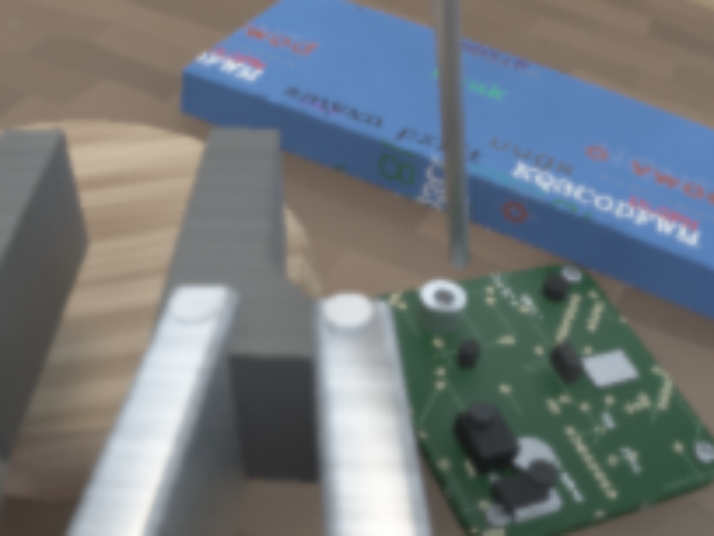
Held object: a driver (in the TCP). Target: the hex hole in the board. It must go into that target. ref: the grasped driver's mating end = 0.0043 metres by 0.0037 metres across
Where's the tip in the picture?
(459, 261)
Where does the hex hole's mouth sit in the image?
(443, 295)
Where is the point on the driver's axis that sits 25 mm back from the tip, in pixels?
(455, 169)
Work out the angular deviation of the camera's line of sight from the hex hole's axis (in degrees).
49.3
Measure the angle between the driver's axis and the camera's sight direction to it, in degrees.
40.6
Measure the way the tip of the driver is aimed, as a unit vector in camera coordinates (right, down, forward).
[0.11, 0.63, 0.77]
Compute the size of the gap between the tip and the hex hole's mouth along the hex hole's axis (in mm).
5.5
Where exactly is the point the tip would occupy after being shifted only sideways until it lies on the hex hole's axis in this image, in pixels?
(448, 274)
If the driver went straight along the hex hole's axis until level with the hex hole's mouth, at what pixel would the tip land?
(454, 282)
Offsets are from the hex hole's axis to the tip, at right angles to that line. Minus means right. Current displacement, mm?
-1.4 mm
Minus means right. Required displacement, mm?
1.4 mm
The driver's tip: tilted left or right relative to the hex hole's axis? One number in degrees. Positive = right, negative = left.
10.3
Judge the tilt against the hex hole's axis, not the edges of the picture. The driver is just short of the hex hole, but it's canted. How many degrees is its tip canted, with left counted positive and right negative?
-10.3°
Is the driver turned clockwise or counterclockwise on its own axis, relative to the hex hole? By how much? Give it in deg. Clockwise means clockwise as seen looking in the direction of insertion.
Can't tell exactly from this view: somewhere between 9.0° clockwise and 48.0° counterclockwise. I'd look again from closer, or from another side.
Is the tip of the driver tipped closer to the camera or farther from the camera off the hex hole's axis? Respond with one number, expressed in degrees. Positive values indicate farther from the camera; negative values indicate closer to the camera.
11.9
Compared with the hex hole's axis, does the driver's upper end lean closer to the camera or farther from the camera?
Closer
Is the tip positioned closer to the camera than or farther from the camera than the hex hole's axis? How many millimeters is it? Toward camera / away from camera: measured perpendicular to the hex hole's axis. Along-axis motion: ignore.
4.8 mm farther
